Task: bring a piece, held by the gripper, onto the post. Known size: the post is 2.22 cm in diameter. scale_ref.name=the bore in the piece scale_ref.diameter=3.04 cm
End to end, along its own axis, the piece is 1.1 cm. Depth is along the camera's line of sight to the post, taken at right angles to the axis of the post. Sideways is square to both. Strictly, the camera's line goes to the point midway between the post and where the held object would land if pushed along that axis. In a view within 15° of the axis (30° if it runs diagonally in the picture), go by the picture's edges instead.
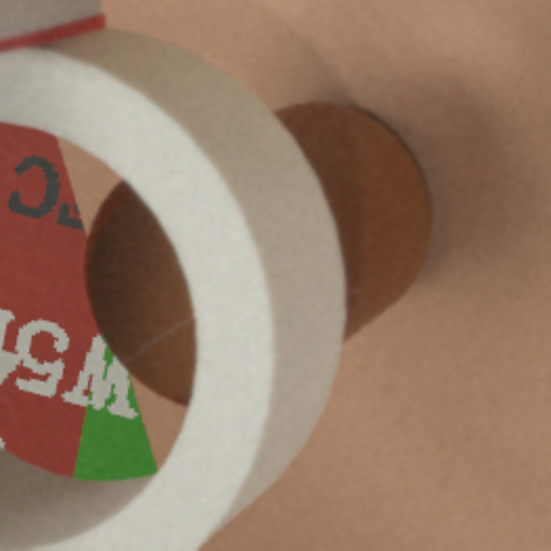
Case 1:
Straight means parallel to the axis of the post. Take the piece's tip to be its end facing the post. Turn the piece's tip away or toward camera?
toward
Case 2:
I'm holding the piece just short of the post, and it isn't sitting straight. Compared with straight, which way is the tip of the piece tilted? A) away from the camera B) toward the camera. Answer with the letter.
A
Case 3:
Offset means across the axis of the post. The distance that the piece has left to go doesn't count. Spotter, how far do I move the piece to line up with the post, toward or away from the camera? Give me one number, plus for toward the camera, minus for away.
+2 mm
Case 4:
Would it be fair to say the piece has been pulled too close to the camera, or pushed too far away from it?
pushed
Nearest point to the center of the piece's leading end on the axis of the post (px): (134, 323)
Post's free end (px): (185, 293)
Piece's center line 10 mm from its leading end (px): (3, 331)
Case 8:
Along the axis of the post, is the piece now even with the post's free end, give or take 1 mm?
No
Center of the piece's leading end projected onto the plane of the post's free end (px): (147, 261)
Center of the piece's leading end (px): (94, 289)
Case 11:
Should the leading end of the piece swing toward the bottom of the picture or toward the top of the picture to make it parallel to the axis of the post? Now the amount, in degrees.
1.5° up
